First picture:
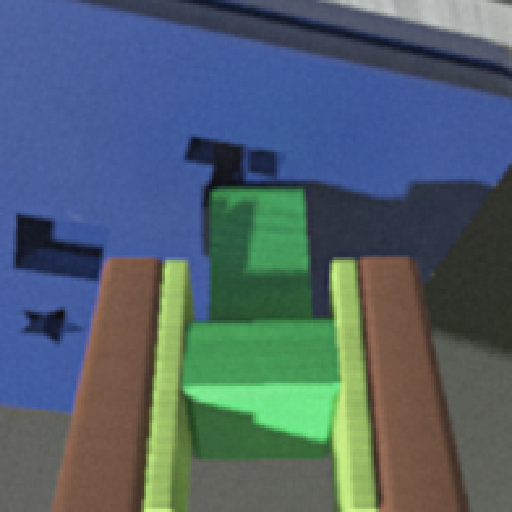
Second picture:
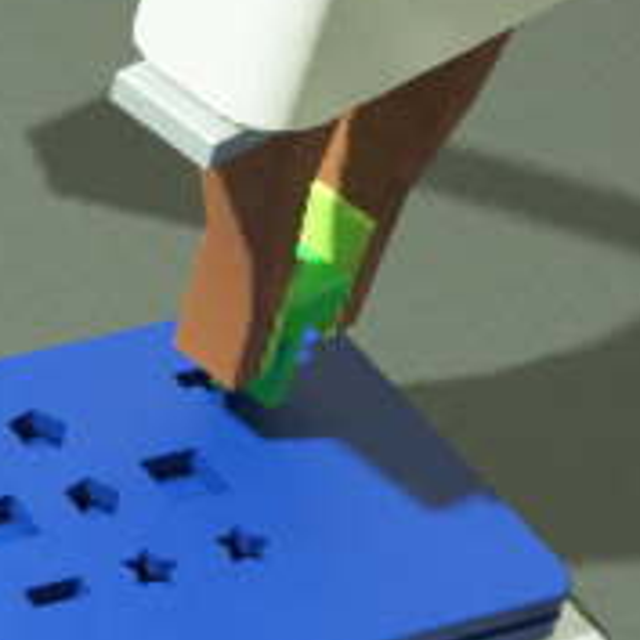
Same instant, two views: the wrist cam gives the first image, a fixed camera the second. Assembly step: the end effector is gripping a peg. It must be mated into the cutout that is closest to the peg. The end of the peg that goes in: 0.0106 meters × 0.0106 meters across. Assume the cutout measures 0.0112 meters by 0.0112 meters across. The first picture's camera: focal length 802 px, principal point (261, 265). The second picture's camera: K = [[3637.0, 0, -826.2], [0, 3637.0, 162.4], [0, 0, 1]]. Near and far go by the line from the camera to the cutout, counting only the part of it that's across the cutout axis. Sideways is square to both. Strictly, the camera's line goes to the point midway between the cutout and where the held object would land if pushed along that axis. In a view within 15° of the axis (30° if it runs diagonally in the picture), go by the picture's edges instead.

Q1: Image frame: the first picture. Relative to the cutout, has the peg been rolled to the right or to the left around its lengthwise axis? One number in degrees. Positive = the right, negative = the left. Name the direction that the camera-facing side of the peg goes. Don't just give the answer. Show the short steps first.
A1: Across its tip, its midline runs from (213, 221) to (301, 220)
Matched to the cutout, that would run from (214, 213) to (299, 228)
So it's rolled about 16° to the left
Answer: -16
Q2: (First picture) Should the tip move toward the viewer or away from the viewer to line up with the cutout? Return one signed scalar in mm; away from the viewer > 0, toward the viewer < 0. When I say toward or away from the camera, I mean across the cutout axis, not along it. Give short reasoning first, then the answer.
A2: The first picture: tip at (257, 220), cutout at (227, 178)
The second picture: tip at (253, 388), cutout at (216, 388)
Let g be the gap along the axis, d the offset away from the first picture's camera, and s the offset to the right in the first picture
s ≈ 3.5 mm
In the first picture it looks 5.0 mm out along the axis: 0.71 g + 0.7 d - 0.02 s = 5.0
In the second picture it looks 1.8 mm out along the axis: 0.78 g - 0.34 d + 0.52 s = 1.8
Solving: g = 2.2 mm, d = 5.0 mm
Answer: -5.0
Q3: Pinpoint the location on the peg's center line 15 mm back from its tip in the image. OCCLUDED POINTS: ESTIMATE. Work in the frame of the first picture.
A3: (259, 324)
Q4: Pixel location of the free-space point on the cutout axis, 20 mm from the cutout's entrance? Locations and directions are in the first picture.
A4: (225, 319)
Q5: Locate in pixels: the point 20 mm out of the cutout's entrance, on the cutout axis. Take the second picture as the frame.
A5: (240, 301)
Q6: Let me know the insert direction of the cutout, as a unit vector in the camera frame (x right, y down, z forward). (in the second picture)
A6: [-0.04, 0.79, 0.61]
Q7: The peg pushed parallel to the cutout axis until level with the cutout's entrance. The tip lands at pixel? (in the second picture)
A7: (251, 397)
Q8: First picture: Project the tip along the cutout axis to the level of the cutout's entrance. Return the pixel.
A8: (256, 207)
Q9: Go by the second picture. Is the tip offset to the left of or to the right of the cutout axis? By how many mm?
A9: 6.1 mm right
